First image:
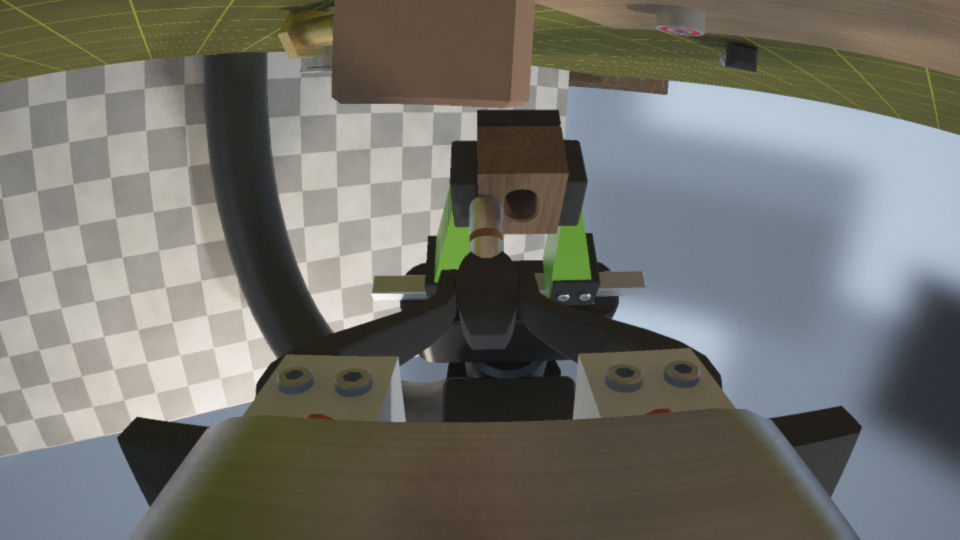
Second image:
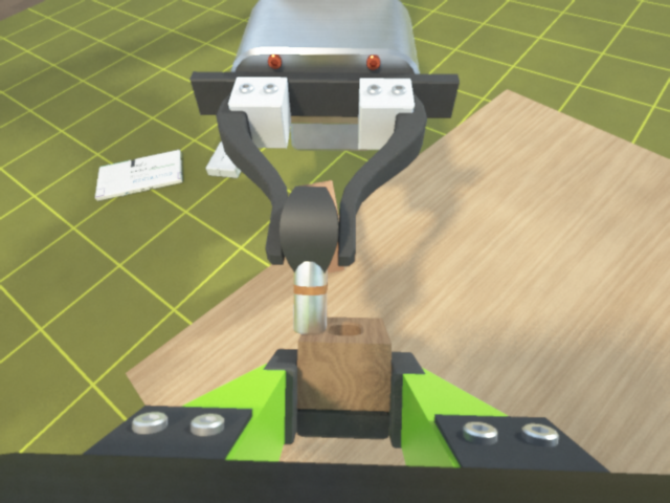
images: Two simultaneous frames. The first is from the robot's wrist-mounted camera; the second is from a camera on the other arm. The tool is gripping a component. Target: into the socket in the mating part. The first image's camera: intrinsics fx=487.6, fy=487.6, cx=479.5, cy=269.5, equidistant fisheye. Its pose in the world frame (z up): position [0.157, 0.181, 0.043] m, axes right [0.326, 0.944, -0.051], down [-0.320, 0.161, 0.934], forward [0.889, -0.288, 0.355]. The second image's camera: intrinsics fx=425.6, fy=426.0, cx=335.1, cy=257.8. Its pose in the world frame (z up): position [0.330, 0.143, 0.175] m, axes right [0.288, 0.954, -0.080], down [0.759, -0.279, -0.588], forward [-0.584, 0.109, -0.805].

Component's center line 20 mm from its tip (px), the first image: [487, 277]

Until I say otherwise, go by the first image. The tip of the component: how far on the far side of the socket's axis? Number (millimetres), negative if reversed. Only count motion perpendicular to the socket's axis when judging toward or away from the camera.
+0.9

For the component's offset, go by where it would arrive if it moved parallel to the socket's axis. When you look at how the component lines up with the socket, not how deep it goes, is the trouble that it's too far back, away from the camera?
Yes
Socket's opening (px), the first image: [520, 206]
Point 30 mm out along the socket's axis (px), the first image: [527, 312]
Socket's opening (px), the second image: [344, 328]

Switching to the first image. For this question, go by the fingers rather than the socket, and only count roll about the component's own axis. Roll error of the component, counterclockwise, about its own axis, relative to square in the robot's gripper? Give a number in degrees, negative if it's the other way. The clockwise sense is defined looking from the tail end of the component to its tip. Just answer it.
0
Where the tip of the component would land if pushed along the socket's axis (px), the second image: [310, 328]
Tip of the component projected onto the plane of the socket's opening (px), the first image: [485, 210]
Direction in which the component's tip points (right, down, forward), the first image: [-0.01, -0.88, 0.47]
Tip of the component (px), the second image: [310, 328]
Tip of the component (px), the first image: [485, 210]
